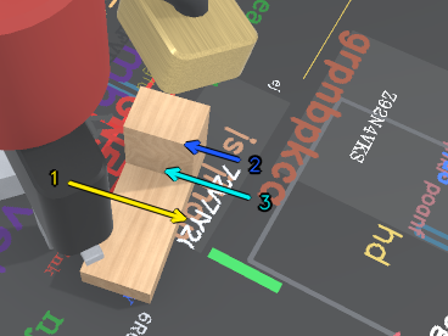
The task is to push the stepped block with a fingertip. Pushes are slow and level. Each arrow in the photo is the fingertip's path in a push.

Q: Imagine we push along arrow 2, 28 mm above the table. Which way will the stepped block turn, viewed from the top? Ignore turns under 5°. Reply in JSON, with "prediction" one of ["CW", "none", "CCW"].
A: {"prediction": "CCW"}
